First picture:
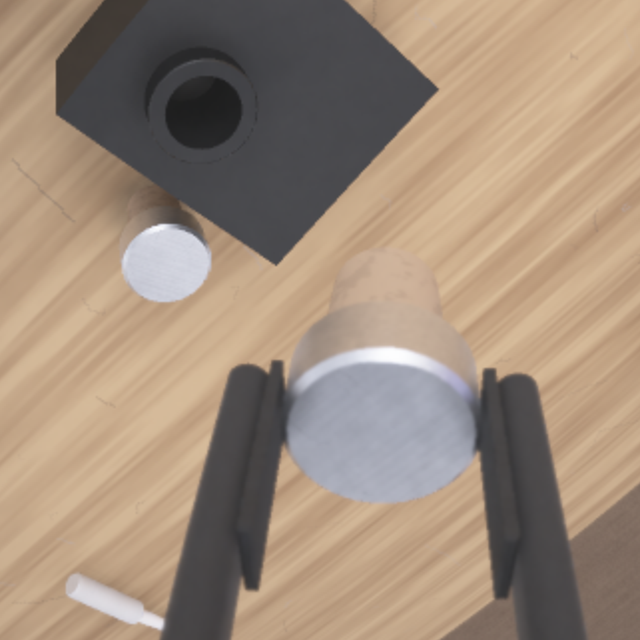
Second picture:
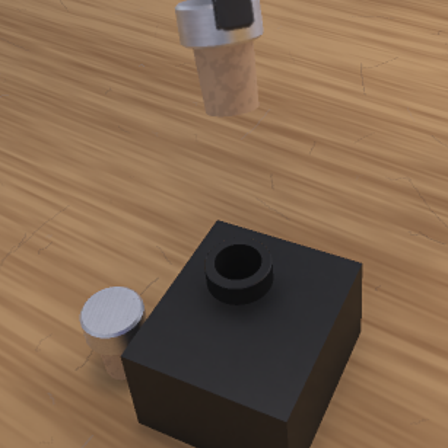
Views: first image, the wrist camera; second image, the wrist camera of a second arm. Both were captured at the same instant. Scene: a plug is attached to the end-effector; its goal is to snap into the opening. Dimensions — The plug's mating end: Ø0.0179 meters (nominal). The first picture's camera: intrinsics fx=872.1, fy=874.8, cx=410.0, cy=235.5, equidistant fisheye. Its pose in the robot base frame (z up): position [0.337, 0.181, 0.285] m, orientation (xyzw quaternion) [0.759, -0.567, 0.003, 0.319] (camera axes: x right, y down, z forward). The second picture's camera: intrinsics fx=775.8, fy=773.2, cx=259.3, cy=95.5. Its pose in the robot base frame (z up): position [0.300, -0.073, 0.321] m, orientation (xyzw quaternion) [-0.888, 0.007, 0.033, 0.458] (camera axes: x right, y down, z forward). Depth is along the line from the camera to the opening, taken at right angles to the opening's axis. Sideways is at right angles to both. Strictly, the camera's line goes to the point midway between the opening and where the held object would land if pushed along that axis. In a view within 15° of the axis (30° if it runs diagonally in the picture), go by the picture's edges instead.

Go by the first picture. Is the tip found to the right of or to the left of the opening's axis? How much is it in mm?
right, 13.6 mm
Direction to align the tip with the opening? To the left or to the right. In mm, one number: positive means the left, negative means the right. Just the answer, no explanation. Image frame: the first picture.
13.6
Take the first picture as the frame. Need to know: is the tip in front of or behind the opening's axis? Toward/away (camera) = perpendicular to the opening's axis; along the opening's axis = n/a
behind
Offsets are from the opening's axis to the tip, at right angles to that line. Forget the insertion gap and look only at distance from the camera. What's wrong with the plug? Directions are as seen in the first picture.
Too far from the camera.
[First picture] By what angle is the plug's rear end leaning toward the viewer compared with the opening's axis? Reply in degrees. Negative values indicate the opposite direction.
12
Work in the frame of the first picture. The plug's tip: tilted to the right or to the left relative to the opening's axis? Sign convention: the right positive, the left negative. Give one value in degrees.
18
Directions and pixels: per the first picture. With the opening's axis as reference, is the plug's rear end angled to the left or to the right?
left
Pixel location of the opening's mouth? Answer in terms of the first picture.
(203, 113)
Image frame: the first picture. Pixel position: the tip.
(386, 293)
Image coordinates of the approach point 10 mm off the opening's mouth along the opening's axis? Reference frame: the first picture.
(211, 129)
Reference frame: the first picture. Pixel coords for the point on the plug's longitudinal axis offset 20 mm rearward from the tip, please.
(383, 370)
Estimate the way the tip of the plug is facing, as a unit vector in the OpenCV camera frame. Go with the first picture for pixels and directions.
[-0.01, -0.46, 0.89]
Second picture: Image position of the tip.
(232, 108)
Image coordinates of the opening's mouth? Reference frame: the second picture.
(238, 261)
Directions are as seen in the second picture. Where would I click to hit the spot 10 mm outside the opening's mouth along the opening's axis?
(235, 243)
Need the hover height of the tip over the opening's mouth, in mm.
82.6 mm
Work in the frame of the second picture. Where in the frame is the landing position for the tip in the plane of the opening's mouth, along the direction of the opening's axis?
(251, 289)
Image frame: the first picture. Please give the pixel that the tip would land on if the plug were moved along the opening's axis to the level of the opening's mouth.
(265, 103)
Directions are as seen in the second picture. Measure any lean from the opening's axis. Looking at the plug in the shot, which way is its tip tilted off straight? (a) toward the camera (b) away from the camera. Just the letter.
a
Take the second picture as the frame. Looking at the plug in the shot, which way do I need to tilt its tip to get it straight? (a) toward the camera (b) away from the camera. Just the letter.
b
